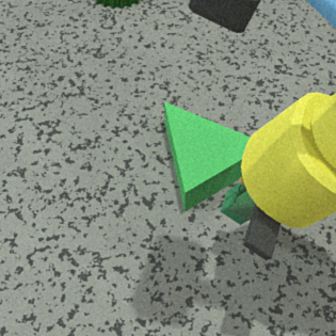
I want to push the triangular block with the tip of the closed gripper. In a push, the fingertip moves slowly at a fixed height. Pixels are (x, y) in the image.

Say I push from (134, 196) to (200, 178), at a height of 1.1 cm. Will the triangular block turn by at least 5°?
Yes

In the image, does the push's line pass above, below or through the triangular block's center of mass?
Below it

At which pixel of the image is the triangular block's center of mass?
(204, 154)
